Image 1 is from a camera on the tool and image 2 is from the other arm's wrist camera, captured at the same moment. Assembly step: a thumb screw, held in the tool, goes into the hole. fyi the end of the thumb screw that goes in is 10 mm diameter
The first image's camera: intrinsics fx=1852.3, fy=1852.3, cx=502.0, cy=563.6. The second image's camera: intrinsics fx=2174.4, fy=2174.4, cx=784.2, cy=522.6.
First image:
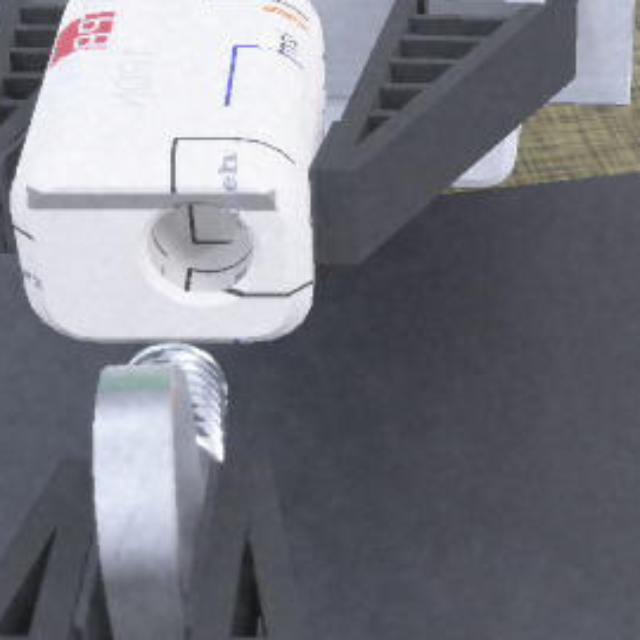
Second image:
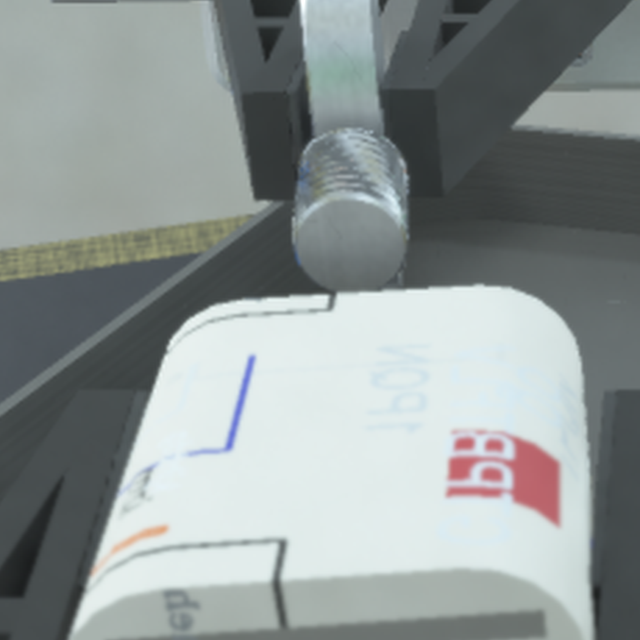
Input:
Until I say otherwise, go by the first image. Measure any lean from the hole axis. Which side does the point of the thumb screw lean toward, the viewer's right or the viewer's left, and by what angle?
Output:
The viewer's left, 2°
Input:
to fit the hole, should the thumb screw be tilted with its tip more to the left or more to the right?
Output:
right
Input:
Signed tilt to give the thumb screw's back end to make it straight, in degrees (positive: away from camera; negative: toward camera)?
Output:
+4°
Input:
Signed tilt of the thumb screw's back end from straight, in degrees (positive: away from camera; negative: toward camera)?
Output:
-4°
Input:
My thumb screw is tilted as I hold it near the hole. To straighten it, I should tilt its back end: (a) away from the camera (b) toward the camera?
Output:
a
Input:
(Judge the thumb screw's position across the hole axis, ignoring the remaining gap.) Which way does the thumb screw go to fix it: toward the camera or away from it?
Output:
Away from the camera, 2.4 mm.
